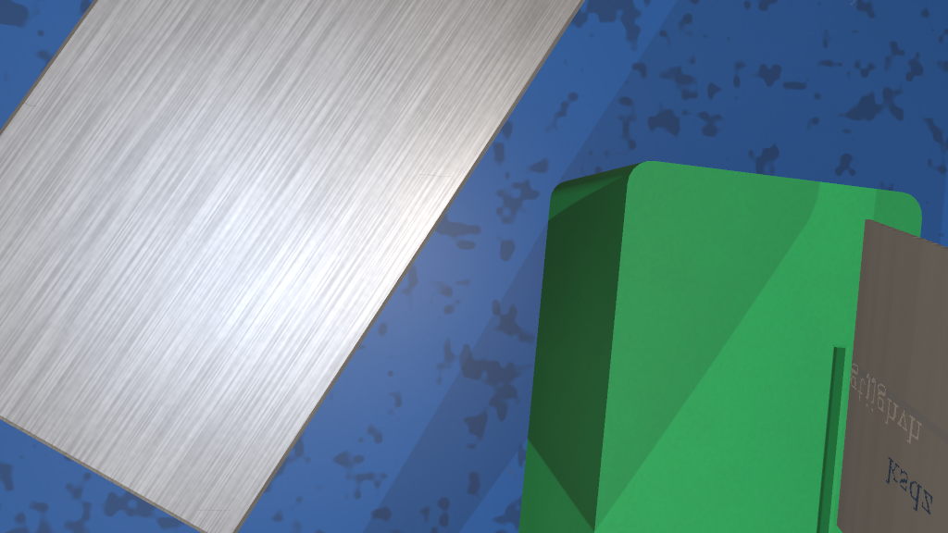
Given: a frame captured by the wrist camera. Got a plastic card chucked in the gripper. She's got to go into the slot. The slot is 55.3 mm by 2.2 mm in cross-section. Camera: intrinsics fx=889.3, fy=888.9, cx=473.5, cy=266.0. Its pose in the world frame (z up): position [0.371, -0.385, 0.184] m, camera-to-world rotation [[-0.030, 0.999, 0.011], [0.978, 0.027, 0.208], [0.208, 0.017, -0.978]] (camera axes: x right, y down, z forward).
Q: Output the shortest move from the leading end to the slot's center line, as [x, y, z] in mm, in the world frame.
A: [23.1, -0.4, 0.0]
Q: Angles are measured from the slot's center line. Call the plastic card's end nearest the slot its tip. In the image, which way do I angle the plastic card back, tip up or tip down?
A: Tip down
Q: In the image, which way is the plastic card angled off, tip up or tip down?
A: Tip up
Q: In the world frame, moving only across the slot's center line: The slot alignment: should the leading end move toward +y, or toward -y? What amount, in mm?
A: 0.4 mm -y
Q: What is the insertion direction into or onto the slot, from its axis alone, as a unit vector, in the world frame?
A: [0.00, 0.00, -1.00]
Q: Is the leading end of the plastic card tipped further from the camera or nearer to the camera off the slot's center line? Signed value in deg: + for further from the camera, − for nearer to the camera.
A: 8
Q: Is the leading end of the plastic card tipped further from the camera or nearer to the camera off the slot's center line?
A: further
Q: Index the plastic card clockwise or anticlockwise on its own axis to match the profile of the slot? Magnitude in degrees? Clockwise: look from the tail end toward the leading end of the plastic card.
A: 7 degrees clockwise
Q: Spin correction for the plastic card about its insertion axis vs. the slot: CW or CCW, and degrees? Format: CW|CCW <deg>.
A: CW 7
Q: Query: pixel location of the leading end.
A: [852, 377]
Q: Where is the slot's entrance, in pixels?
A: [826, 505]
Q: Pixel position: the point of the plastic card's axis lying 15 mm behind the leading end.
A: [893, 410]
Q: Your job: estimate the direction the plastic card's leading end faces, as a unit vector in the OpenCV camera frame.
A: [0.00, -0.21, 0.98]
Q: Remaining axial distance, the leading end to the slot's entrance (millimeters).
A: 5.2 mm
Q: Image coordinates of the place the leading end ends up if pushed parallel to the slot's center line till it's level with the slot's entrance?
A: [833, 373]
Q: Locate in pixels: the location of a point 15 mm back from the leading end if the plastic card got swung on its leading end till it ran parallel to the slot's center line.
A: [914, 391]
